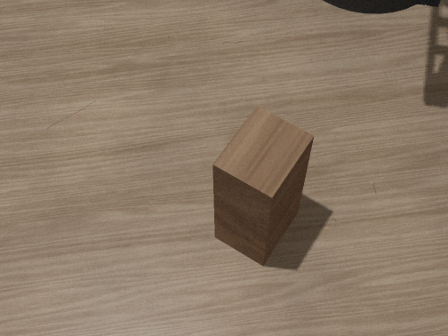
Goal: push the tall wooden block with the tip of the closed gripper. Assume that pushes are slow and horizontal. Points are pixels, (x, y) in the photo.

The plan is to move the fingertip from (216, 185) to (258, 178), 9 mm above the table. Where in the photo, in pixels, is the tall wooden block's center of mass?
(260, 191)

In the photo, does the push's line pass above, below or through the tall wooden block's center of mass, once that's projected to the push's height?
Above it

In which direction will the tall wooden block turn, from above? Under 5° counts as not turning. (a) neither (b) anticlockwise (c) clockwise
c
